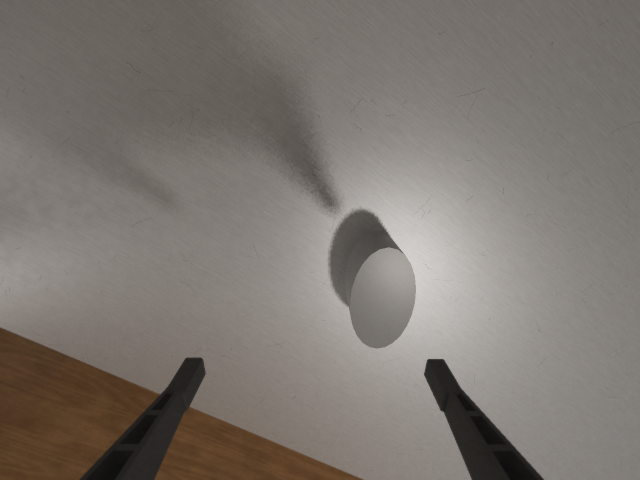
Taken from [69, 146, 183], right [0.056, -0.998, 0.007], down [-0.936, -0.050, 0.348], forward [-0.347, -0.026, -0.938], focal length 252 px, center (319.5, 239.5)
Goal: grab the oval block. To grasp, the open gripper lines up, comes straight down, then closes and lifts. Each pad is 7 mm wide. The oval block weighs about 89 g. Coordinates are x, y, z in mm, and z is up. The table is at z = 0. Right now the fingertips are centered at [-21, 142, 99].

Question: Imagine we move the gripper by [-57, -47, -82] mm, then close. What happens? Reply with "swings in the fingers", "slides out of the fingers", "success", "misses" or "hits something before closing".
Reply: misses

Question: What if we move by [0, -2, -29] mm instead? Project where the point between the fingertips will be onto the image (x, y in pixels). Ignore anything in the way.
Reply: [319, 322]
